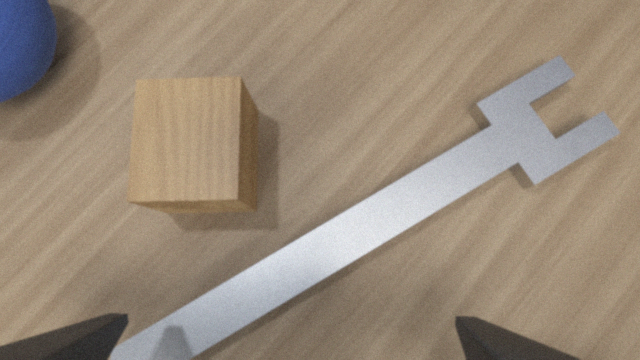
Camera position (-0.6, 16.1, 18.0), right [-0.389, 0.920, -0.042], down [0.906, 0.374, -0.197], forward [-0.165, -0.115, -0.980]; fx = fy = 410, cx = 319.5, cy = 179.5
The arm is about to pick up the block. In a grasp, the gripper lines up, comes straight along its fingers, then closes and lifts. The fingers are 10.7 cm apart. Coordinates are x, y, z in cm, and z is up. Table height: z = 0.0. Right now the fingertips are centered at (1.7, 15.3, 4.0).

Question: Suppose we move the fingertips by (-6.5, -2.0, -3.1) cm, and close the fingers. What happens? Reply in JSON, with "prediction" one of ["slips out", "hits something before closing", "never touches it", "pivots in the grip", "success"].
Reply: {"prediction": "hits something before closing"}
